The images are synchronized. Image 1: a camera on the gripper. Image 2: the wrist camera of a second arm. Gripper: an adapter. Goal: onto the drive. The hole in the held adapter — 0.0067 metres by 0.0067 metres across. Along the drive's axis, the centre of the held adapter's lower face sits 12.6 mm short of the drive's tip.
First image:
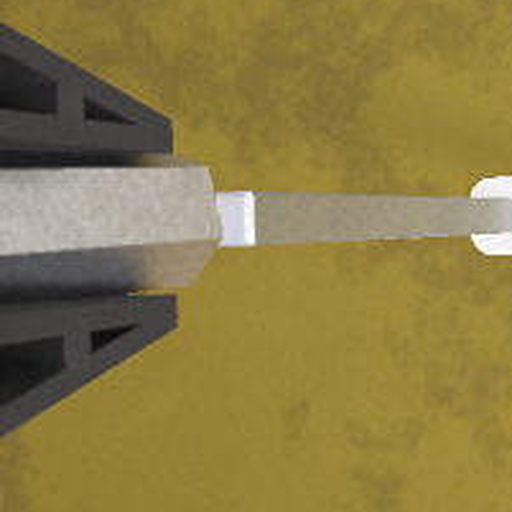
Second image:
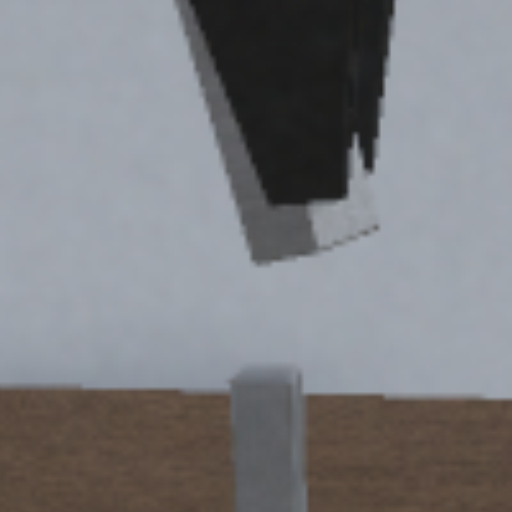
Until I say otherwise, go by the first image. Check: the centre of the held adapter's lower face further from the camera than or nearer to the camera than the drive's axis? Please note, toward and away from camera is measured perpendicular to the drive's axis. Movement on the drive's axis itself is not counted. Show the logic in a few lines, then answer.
The first image: leading end at [179, 216], drive at [225, 219]
The second image: leading end at [315, 241], drive at [265, 370]
Let g be the gap along the axis, d the offset away from the first image's camera, and s the offset downward in the first image
s ≈ -0.3 mm
In the first image it looks 4.1 mm out along the axis: 0.64 g + 0.77 d = 4.1
In the second image it looks 12.2 mm out along the axis: 0.98 g + 0.04 d - 0.2 s = 12.2
Solving: g = 12.6 mm, d = -5.1 mm
Answer: Nearer
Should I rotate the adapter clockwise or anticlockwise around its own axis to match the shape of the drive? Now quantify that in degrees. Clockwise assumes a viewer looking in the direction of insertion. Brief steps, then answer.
Across its leading end, its midline runs from [171, 274] to [187, 157]
Matched to the drive, that would run from [183, 277] to [174, 155]
So it's rolled about 18° clockwise
Answer: 18° anticlockwise
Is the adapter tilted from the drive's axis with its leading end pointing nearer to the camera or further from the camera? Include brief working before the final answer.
If it were straight, the adapter would be seen about 42° from end-on
It's seen about 56° from end-on
Its tail end leans 56 - 42 = 14° further from the camera, so its leading end points nearer to the camera
Answer: Nearer
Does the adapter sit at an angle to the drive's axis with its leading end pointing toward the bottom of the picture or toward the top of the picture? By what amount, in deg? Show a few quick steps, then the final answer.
Leading end at [179, 216]
10 mm back along its center line: [75, 222]
If it were straight, that would be at [95, 217]
The difference has a component of 5.0 px toward the bottom of the picture
At about 10.66 px/mm, that's 5.0 / 10.66 = 0.5 mm
Its tail end leans asin(0.5 / 10) = 3° that way, so its leading end points toward the top of the picture
Answer: 3° up
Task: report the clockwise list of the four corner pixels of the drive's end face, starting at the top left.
[204, 197], [244, 195], [246, 241], [206, 242]
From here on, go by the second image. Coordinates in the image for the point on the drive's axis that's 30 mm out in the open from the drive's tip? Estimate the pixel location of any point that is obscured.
[256, 61]
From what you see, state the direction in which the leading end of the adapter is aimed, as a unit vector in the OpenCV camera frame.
[0.29, 0.94, 0.20]
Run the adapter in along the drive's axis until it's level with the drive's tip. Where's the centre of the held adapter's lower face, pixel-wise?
[318, 370]
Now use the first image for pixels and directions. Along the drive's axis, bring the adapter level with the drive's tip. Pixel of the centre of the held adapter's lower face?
[265, 216]
